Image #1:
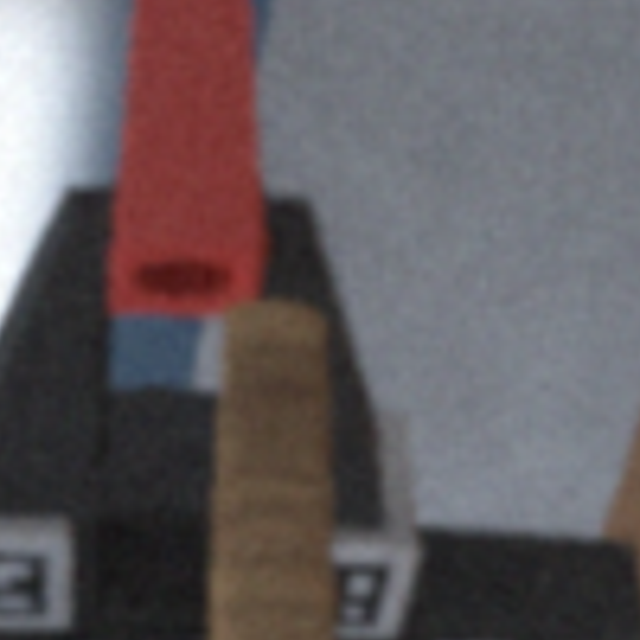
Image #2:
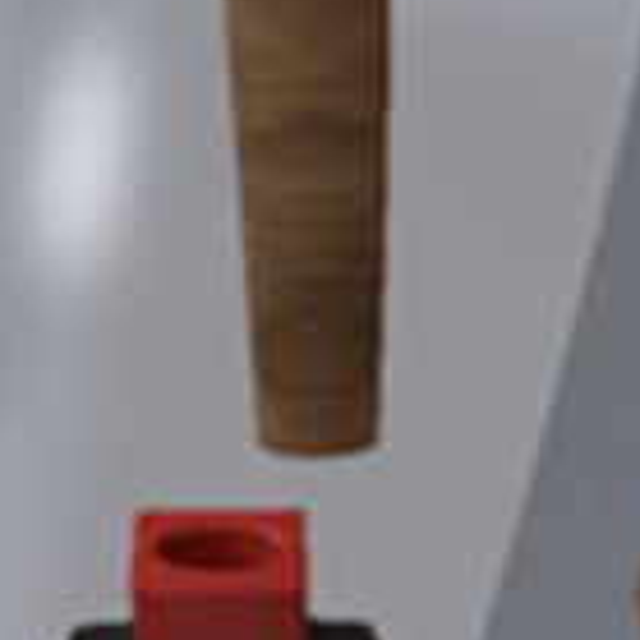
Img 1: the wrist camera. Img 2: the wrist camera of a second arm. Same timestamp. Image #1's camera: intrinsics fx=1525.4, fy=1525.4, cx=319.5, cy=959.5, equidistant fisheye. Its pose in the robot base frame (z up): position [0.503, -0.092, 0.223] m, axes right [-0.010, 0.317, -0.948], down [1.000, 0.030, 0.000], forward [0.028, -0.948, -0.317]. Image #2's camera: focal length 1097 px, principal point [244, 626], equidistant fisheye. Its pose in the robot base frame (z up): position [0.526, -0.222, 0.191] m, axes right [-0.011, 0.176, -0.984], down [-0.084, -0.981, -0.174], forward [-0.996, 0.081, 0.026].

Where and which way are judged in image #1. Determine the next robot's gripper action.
Swing the held workpiece's rear end 2 degrees to the right, pivoting on its tip. Move the held workpiece 7 mm to the left and 2 mm away from the viewer. Then slide it straight in.
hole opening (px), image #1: [187, 282]
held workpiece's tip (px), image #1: [275, 316]
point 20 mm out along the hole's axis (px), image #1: [186, 432]
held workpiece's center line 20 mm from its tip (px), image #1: [274, 480]
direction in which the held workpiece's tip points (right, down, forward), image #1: [-0.02, -0.87, 0.49]
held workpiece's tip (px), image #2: [318, 444]
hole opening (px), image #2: [218, 546]
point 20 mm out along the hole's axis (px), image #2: [205, 321]
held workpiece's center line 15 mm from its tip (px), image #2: [314, 259]
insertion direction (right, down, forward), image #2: [0.02, 0.59, 0.81]
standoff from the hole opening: 8 mm
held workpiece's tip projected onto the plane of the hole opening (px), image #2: [315, 519]
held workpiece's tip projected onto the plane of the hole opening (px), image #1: [271, 263]
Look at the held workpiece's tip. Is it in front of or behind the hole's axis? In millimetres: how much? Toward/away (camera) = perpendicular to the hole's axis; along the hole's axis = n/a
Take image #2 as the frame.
2 mm behind
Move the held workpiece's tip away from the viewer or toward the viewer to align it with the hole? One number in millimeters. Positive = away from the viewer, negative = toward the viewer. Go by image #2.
-2
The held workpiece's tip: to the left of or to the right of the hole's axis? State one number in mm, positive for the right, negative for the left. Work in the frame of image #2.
7
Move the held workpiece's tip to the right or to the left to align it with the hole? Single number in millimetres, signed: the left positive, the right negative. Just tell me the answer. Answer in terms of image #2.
7
